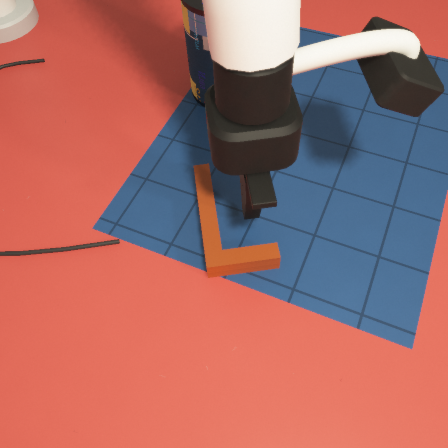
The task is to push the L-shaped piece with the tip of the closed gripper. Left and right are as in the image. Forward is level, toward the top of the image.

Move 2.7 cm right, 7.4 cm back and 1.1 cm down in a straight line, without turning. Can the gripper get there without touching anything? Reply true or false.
false
